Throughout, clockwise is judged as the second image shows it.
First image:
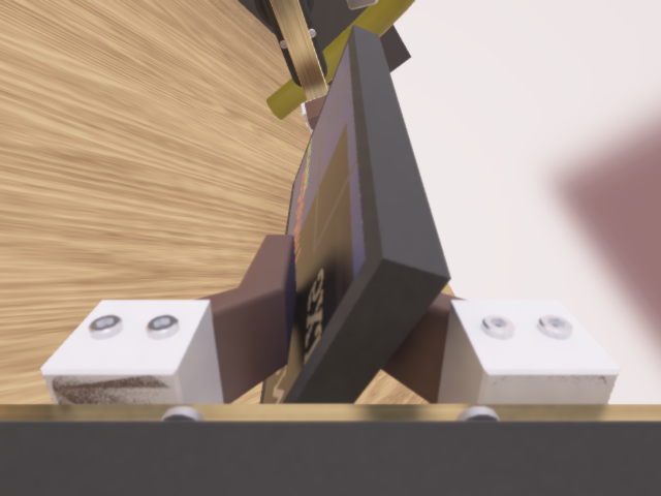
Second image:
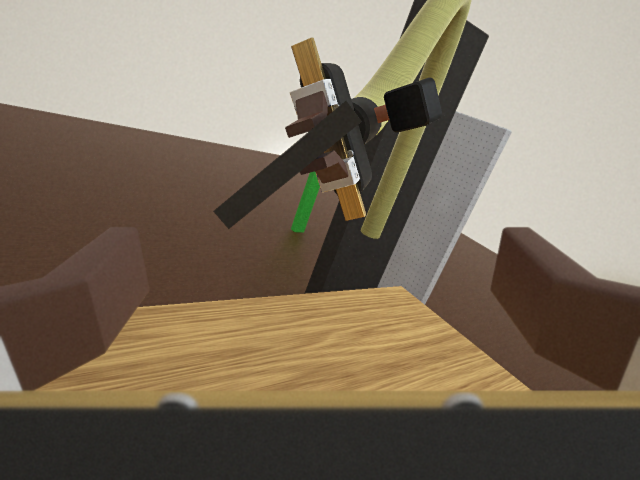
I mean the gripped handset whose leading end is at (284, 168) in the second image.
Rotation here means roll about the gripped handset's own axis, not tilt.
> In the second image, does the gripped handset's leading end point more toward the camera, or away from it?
Toward

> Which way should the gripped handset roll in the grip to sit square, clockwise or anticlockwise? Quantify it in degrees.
21° clockwise
